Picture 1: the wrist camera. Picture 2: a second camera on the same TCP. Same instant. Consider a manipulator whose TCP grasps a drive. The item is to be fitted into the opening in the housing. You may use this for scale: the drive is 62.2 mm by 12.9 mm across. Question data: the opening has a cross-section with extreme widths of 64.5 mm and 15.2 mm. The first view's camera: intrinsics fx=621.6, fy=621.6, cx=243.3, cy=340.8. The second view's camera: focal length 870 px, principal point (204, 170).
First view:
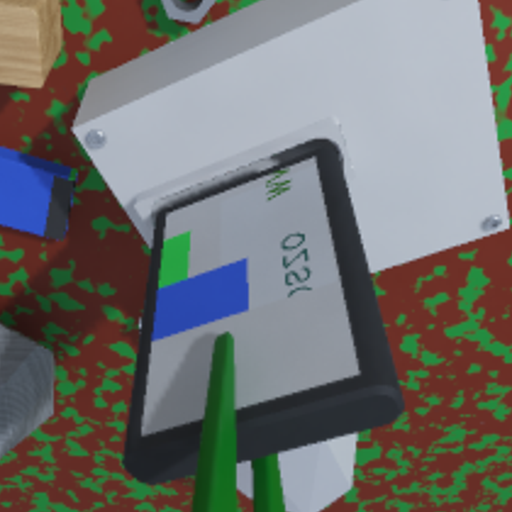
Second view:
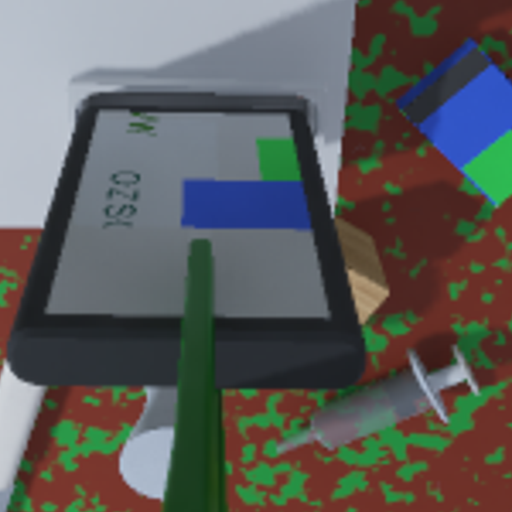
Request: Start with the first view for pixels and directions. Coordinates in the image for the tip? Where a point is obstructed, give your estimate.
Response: (246, 194)

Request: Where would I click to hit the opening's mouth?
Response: (243, 191)

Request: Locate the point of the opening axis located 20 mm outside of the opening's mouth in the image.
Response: (244, 227)

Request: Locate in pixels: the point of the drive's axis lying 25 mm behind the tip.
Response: (248, 241)

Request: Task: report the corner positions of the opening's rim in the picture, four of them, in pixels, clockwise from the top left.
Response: (144, 207), (332, 133), (346, 175), (165, 242)

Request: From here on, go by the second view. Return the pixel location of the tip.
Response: (193, 127)

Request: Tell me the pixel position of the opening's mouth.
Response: (197, 121)

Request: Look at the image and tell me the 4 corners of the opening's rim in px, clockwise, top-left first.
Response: (77, 93), (317, 97), (313, 148), (80, 144)

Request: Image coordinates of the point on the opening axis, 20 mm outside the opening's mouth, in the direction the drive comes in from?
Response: (196, 154)

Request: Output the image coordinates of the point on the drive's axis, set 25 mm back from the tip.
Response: (192, 170)

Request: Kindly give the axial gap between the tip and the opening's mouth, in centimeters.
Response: 0.30

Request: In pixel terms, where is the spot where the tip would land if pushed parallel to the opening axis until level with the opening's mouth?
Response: (193, 122)

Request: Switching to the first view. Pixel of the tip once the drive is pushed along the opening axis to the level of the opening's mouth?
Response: (245, 189)

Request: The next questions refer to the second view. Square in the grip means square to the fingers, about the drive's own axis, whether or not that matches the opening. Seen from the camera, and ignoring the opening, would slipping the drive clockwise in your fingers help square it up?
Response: No

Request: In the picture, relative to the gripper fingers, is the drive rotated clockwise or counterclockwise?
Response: It's rotated clockwise.

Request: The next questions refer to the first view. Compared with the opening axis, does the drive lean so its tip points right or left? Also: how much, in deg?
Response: 0.0°
